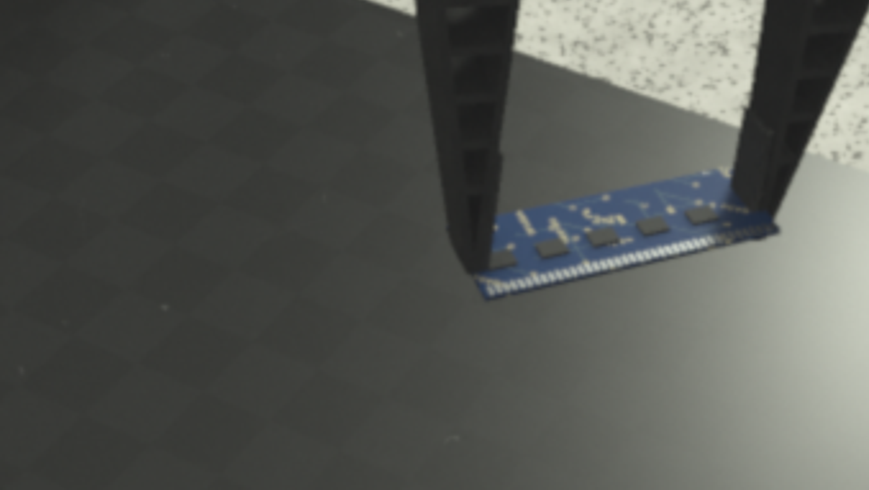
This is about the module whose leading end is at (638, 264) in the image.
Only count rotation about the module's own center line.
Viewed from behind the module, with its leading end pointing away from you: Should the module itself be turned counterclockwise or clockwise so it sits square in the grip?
Counterclockwise

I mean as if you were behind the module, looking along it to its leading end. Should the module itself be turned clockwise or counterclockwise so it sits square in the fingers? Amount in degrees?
7° counterclockwise

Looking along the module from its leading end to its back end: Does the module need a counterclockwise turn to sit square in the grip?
No

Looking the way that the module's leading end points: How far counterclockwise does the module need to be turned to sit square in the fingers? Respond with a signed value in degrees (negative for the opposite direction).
7
